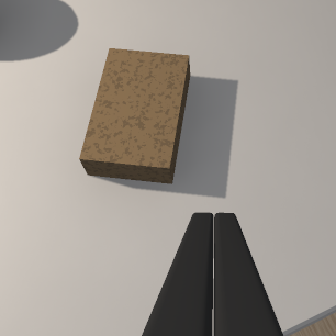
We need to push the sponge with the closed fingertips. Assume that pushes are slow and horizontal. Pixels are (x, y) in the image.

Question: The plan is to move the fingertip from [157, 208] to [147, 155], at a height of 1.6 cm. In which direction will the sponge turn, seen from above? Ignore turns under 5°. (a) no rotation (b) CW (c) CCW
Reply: a
